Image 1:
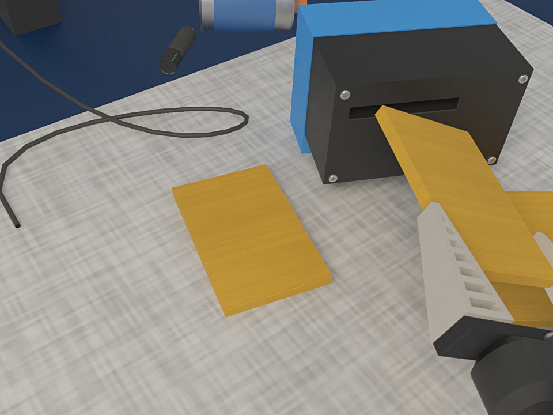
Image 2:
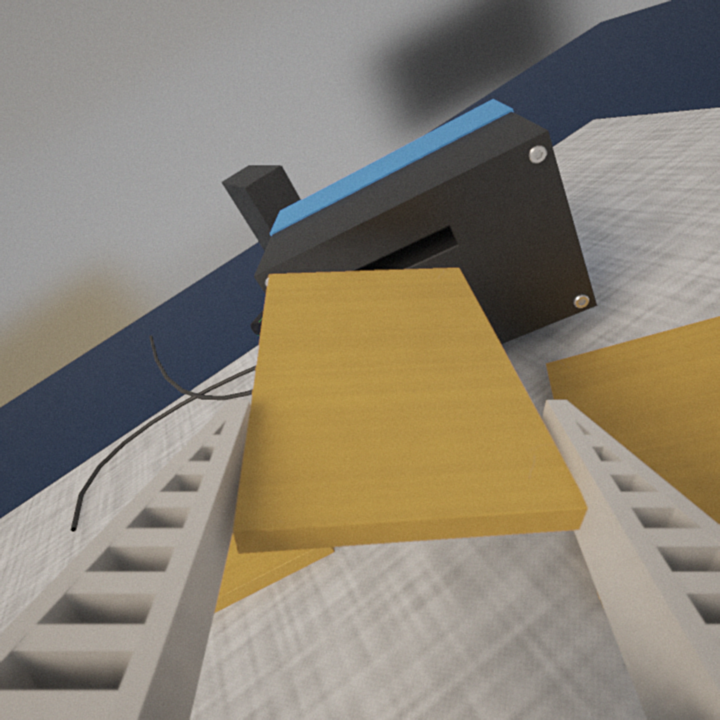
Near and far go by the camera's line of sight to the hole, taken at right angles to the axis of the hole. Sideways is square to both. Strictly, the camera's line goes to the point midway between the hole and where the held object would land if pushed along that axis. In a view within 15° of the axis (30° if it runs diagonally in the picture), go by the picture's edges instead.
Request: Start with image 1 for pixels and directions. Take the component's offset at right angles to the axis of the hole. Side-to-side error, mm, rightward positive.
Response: 4.7 mm
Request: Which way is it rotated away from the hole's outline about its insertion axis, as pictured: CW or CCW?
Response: CW
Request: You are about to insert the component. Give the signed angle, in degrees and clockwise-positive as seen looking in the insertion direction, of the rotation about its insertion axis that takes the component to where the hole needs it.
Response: -27°
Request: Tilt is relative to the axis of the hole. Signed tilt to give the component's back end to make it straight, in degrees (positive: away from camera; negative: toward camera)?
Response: -6°
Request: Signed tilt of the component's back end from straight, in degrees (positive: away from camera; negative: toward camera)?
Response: +6°
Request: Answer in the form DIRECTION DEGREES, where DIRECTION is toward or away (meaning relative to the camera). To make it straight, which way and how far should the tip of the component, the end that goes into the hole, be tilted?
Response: away 6
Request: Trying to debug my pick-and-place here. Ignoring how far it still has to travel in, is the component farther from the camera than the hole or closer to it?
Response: Closer
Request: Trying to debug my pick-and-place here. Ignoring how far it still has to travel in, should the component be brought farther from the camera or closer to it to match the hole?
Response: Farther
